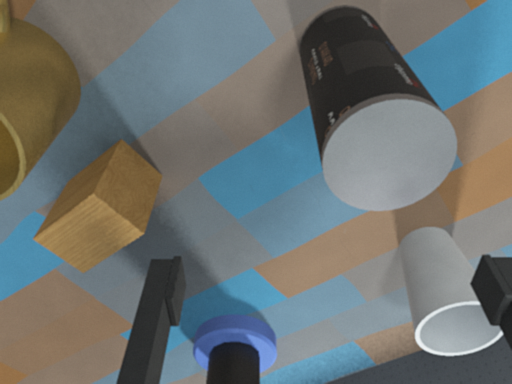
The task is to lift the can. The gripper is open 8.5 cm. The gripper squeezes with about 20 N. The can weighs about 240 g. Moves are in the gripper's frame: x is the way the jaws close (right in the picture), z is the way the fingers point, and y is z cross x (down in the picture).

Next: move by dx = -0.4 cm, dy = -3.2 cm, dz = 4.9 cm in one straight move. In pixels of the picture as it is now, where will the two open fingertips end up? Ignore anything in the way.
(181, 99) and (432, 96)

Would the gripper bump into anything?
No.
